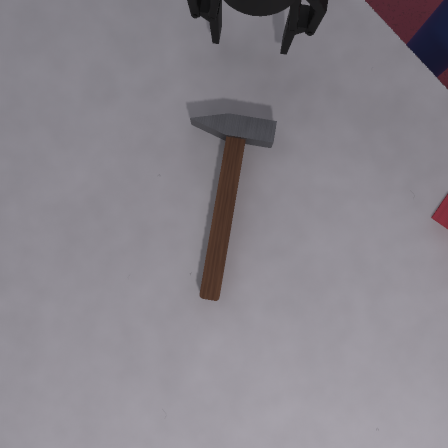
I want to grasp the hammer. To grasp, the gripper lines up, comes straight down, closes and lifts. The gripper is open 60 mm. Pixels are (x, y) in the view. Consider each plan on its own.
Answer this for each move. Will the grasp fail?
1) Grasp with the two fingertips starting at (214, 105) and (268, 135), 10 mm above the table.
Yes.
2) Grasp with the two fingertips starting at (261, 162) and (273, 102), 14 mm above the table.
No.
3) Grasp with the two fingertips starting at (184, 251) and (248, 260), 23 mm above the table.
Yes.
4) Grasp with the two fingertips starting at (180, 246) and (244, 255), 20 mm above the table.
Yes.
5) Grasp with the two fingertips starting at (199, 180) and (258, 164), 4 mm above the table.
No.
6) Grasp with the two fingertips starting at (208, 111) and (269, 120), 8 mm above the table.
Yes.
